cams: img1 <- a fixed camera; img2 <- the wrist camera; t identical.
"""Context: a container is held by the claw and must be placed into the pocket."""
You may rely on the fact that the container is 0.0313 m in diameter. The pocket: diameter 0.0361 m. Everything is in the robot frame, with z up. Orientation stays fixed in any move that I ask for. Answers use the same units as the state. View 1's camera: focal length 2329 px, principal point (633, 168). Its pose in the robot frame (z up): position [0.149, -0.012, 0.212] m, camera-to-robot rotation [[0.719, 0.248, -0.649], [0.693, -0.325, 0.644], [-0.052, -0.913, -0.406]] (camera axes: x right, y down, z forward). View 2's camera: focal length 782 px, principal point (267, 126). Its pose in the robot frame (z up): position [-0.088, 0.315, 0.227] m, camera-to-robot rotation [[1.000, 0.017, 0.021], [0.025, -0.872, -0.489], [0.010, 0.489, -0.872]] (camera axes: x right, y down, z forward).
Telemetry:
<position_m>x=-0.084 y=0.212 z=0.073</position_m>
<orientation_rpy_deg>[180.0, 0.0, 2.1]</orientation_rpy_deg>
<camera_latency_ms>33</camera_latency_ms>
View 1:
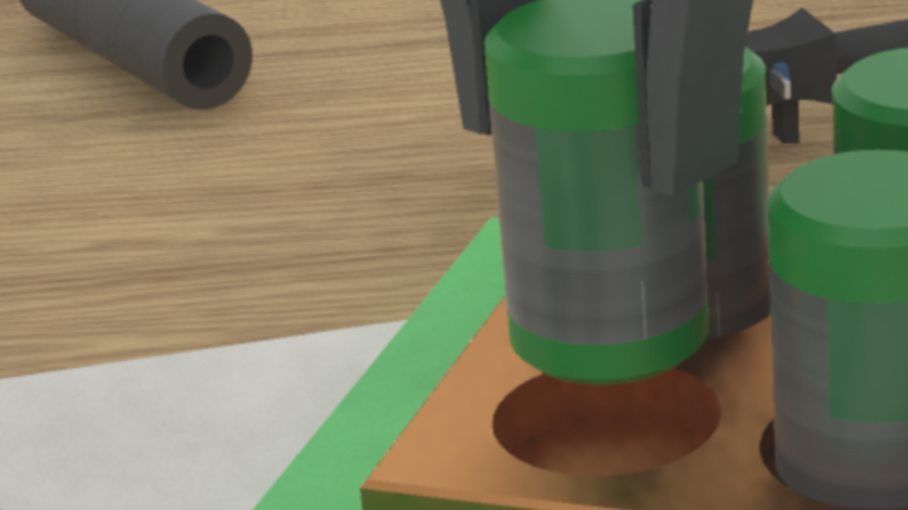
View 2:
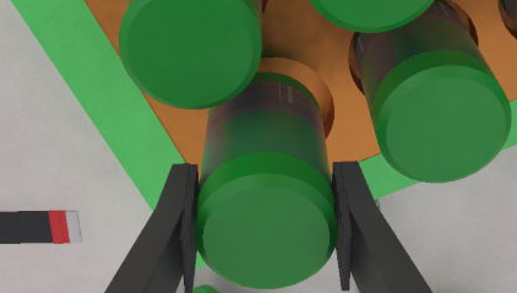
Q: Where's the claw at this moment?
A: x=-0.084 y=0.212 z=0.073
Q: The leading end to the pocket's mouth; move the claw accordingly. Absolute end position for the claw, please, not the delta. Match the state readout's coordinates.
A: x=-0.082 y=0.208 z=0.062
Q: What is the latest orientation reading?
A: [180.0, 0.0, 2.1]
